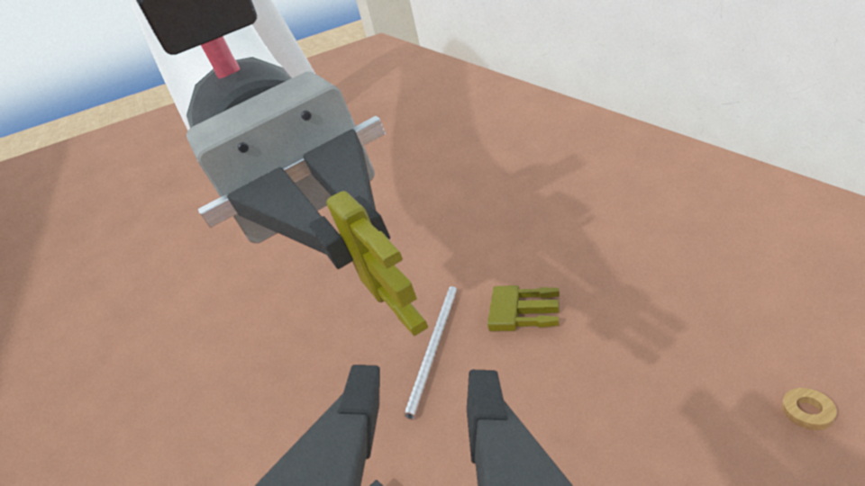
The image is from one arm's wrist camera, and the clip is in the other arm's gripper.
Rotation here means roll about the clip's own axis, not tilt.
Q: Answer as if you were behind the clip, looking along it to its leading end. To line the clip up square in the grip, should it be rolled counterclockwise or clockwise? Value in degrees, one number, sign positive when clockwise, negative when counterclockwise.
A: 3

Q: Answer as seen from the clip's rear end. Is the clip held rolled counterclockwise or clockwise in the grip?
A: Counterclockwise

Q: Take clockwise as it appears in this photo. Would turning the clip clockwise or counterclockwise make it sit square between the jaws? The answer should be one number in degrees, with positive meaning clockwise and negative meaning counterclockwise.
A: -3

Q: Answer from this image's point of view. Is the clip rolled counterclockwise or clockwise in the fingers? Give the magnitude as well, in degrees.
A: Clockwise, 3 degrees
